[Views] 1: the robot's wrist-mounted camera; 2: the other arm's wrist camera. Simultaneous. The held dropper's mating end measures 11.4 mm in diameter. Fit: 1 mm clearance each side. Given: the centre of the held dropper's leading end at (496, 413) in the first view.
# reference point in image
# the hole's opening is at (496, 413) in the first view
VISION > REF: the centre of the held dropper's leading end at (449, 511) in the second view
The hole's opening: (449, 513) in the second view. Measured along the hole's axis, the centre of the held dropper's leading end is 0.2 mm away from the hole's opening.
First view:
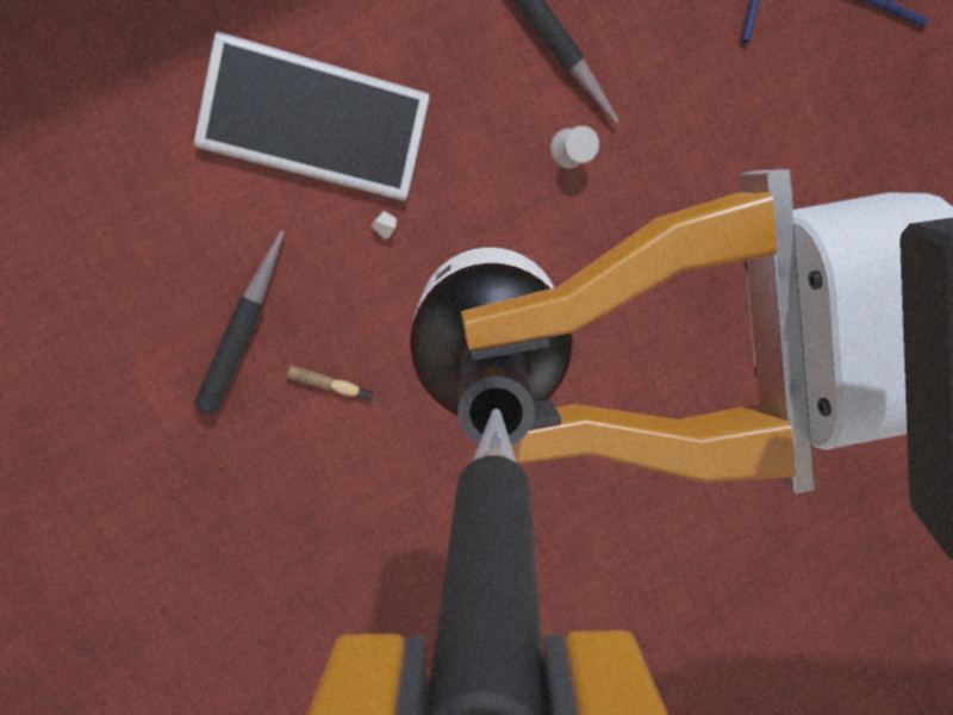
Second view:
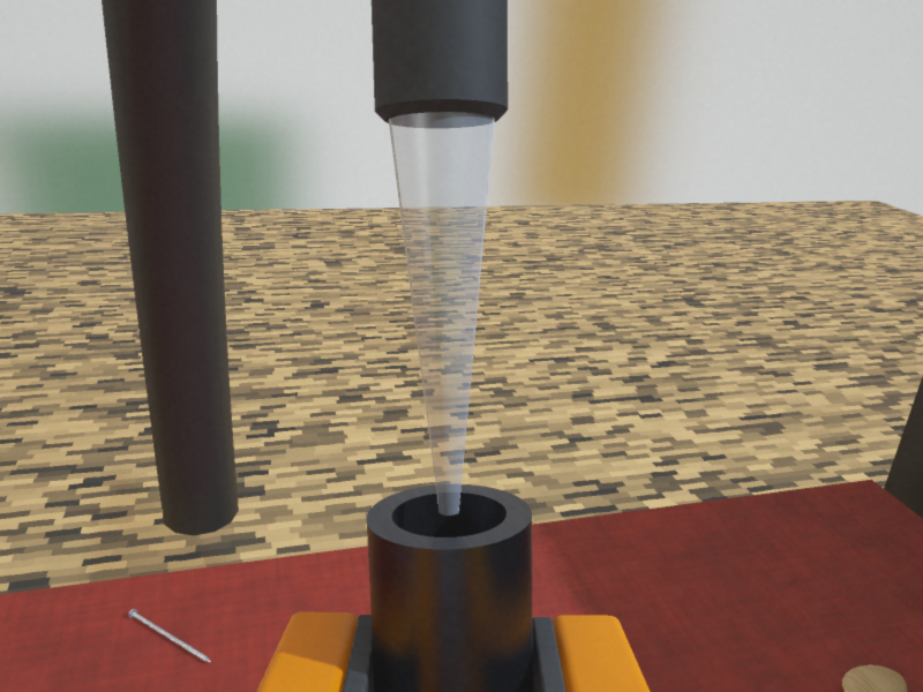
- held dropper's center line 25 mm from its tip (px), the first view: (494, 451)
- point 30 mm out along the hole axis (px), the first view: (499, 459)
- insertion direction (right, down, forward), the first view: [0.00, -0.26, 0.96]
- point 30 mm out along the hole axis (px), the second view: (442, 253)
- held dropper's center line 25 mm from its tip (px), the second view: (444, 296)
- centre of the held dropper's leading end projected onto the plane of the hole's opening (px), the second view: (449, 513)
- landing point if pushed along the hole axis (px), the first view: (496, 413)
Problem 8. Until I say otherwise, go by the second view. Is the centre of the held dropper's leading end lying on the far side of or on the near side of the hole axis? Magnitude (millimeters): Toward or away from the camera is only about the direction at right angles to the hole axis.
0.0 mm
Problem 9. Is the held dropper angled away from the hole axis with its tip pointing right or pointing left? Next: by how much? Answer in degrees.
0°
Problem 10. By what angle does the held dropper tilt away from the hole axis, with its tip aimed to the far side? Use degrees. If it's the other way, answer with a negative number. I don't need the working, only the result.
-2
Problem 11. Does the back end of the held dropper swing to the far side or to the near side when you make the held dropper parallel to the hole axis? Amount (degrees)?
near side, 2°
